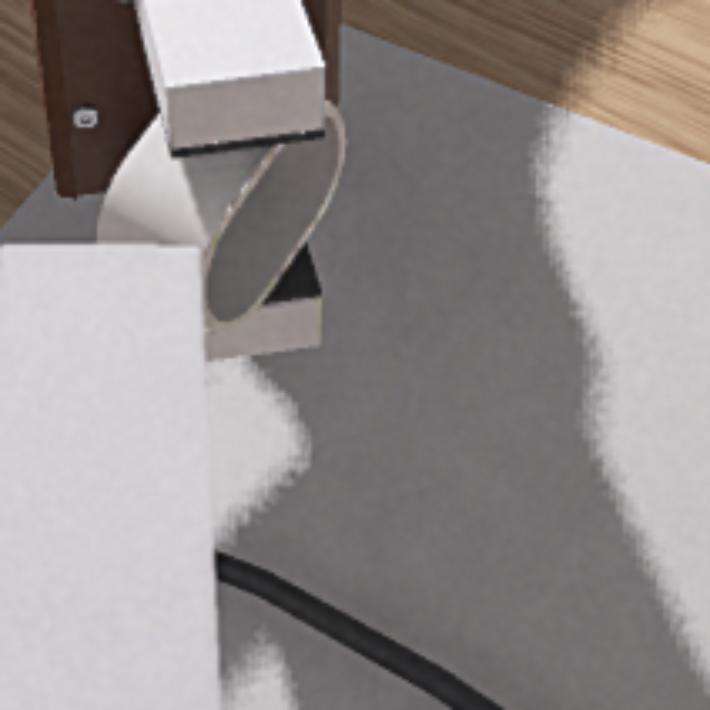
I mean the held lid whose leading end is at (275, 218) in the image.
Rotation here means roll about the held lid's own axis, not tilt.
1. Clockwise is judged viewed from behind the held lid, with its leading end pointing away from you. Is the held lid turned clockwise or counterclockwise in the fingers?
Clockwise
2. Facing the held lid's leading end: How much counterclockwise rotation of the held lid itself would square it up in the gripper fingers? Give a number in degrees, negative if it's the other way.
-18.1
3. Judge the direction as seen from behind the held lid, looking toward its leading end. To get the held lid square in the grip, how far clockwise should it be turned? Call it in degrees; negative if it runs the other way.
-18.1
